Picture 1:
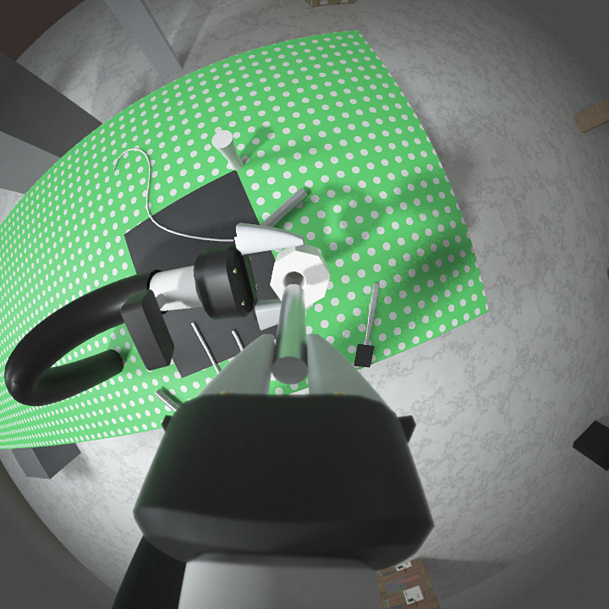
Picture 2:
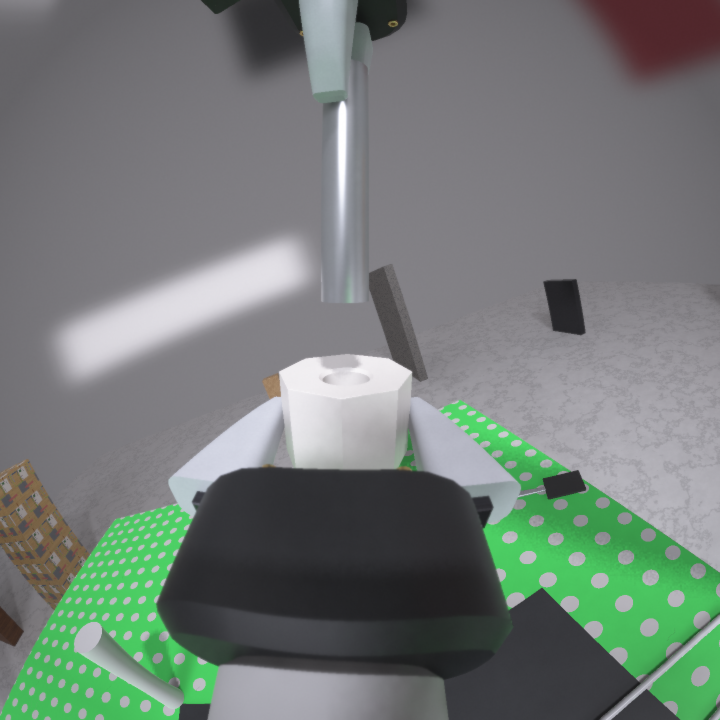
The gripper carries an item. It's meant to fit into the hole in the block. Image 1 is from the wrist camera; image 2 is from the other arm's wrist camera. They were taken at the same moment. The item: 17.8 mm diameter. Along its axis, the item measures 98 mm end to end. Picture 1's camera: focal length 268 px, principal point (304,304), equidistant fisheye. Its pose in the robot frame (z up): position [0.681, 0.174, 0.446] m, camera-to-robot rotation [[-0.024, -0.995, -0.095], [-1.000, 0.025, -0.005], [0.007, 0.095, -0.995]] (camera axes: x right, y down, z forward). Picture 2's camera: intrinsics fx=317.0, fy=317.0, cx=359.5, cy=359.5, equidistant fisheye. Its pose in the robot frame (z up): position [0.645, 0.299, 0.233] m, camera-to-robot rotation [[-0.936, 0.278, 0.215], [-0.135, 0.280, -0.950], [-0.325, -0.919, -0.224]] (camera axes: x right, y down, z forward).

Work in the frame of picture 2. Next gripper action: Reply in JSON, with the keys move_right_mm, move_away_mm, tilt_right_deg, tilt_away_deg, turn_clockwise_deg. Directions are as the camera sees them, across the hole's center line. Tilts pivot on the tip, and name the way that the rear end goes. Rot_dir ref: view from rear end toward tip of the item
{"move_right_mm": 0.0, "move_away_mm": 0.0, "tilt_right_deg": 0, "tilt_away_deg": 0, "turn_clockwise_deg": 0}
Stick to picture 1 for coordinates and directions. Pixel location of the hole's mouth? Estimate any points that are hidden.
(294,281)
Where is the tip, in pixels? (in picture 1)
(293,294)
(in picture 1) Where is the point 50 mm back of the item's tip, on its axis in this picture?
(292,324)
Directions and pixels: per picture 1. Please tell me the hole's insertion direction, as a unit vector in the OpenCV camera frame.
[-0.02, -0.42, 0.91]
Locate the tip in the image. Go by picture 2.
(345,300)
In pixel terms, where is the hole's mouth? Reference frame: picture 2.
(346,375)
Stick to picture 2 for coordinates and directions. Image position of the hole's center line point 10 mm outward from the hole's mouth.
(345,351)
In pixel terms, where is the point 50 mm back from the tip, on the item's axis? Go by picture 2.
(345,170)
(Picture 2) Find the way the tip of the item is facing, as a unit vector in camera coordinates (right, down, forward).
[0.00, 0.96, 0.28]
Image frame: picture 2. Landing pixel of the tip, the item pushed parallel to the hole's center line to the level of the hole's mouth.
(346,375)
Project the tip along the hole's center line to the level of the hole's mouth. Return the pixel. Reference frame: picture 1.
(294,281)
